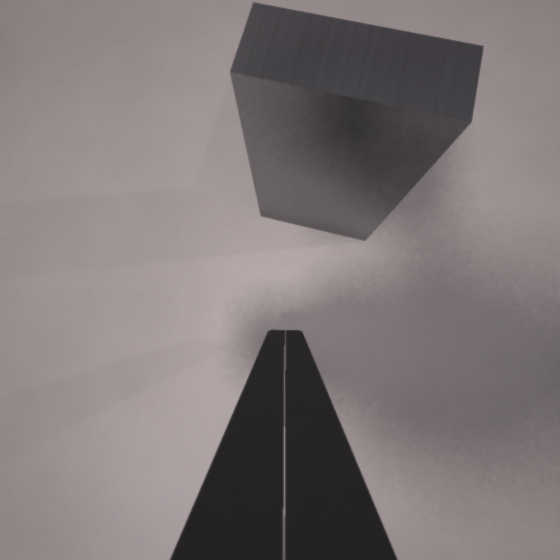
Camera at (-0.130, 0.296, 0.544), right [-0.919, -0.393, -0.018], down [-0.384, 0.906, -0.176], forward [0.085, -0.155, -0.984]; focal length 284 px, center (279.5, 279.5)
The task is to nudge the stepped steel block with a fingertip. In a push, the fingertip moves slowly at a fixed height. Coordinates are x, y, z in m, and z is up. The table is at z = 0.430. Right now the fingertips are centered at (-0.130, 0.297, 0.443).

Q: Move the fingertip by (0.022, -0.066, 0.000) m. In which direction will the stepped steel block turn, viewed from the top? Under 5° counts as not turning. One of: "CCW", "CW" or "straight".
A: CW

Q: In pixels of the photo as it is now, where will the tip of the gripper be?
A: (300, 154)

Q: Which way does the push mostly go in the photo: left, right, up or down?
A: up

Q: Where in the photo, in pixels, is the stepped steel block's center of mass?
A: (333, 145)

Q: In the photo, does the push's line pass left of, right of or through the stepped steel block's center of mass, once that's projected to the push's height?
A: Left of it
